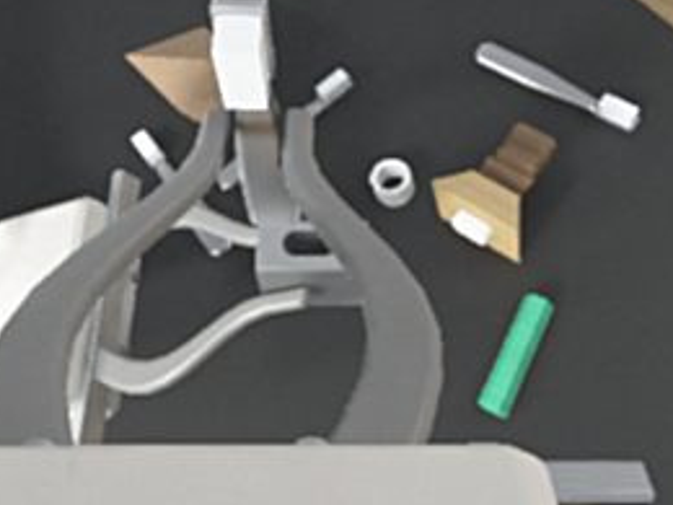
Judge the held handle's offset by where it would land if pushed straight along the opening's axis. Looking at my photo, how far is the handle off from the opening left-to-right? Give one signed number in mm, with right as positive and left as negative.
-10.5 mm
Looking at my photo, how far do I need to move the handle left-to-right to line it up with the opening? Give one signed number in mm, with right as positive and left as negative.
+10.5 mm
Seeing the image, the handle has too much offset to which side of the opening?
The left
